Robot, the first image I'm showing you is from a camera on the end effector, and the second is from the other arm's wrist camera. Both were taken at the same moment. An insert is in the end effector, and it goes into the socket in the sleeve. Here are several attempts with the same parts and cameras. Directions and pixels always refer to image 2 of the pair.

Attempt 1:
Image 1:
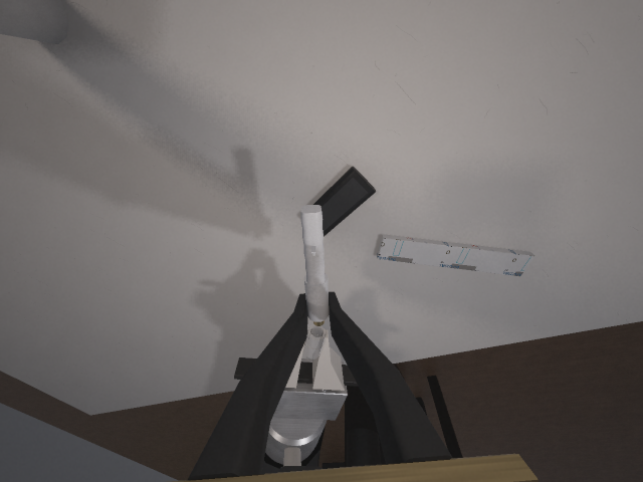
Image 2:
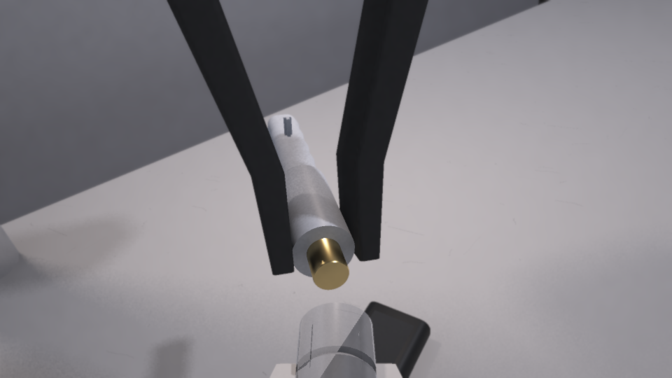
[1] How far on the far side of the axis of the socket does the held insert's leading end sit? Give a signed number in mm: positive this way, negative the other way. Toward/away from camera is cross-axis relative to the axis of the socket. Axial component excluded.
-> -1.3

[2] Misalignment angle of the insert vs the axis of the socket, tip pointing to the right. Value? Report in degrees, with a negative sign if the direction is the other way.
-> 13

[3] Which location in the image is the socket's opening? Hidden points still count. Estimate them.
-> (336, 328)

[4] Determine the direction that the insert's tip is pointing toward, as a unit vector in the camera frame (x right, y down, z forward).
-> [0.23, 0.48, -0.84]

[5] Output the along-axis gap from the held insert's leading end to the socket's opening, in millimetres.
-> 12.1

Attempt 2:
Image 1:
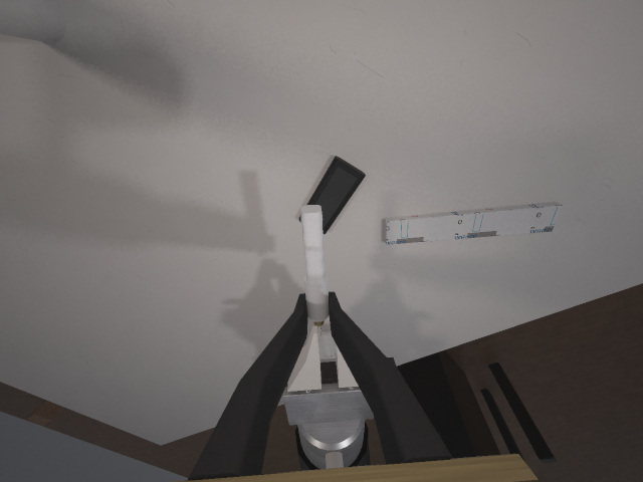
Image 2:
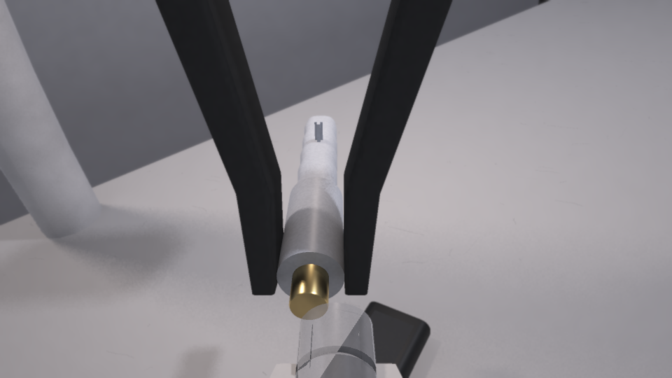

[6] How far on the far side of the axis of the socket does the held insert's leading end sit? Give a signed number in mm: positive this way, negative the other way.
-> 0.6

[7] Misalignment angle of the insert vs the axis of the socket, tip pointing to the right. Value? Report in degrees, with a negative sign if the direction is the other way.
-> 0

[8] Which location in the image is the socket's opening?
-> (336, 328)

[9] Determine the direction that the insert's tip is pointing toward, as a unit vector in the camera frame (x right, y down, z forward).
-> [0.00, 0.53, -0.85]

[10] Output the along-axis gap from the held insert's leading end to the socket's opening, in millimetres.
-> 5.4

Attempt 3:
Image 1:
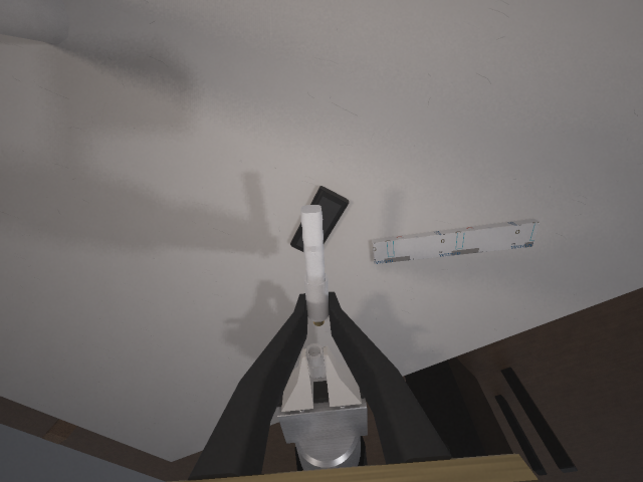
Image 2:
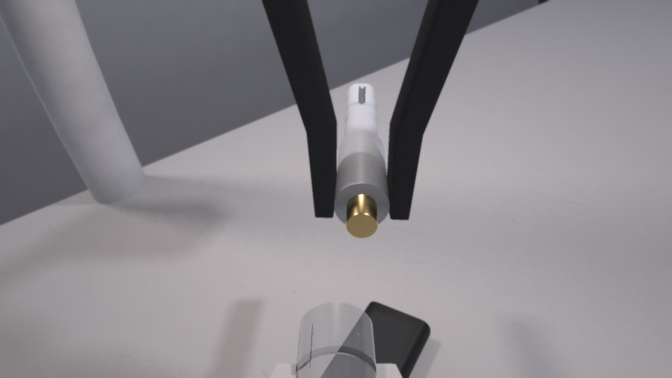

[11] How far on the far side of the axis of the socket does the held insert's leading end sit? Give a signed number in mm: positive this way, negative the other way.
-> -0.5

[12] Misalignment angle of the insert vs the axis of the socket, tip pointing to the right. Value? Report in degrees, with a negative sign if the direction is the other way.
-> -3

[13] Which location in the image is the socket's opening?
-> (336, 328)

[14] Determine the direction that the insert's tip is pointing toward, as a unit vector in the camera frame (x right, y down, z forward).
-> [-0.05, 0.56, -0.83]

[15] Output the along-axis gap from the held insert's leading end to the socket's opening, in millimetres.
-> 29.6

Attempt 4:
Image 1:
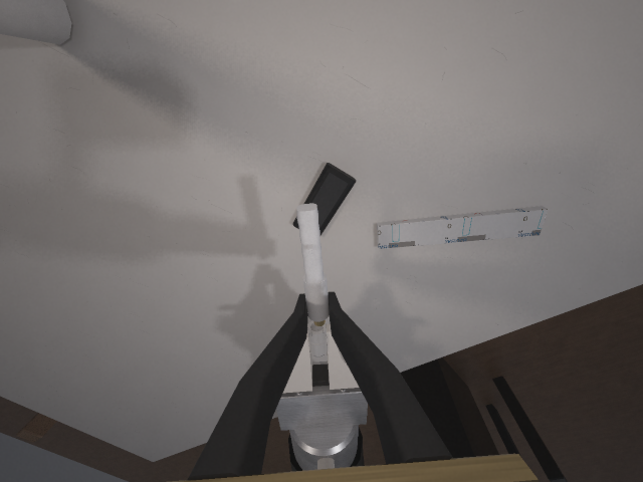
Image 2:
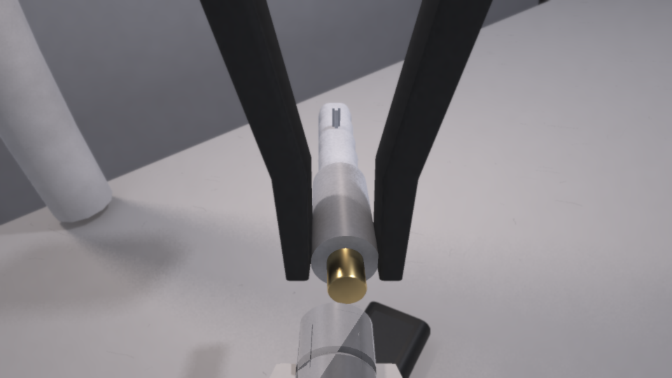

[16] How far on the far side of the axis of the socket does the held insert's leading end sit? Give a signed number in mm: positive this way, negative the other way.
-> -2.6

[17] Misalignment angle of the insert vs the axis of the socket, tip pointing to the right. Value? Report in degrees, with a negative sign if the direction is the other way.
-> 2

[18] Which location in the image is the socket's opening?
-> (336, 328)

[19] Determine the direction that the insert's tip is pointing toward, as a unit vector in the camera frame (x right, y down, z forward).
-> [0.03, 0.54, -0.84]

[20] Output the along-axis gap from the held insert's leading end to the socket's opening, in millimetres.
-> 6.7

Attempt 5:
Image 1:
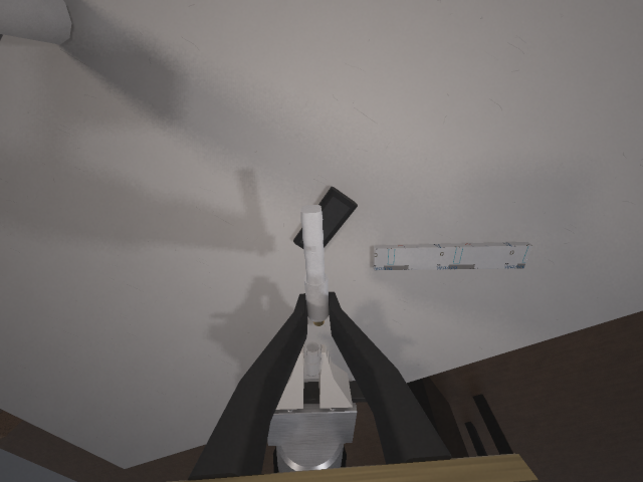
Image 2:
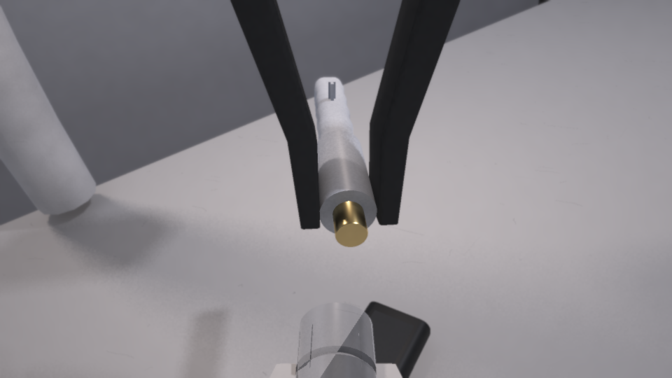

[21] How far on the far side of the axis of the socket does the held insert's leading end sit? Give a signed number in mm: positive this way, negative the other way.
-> -1.3

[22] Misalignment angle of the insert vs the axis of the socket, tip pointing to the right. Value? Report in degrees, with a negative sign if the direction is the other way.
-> 4

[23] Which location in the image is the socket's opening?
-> (336, 328)

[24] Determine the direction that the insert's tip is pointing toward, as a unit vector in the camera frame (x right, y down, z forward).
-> [0.08, 0.59, -0.80]

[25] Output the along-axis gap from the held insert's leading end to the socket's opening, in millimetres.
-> 25.3

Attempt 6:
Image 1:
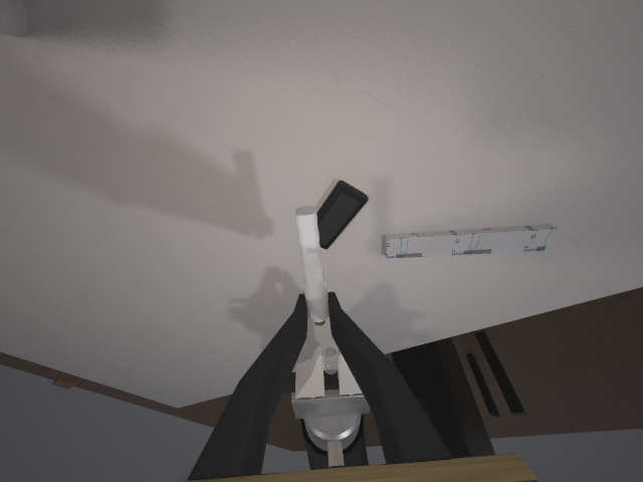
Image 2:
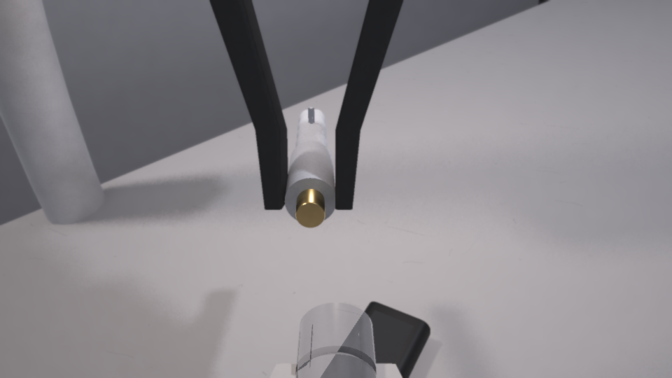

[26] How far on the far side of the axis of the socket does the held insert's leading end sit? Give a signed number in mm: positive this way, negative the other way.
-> 1.9

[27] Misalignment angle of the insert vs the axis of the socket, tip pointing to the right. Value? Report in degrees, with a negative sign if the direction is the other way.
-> 2

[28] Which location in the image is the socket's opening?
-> (336, 328)

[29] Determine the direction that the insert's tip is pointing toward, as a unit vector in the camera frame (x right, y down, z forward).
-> [0.04, 0.43, -0.90]

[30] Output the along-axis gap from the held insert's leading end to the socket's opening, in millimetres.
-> 37.3
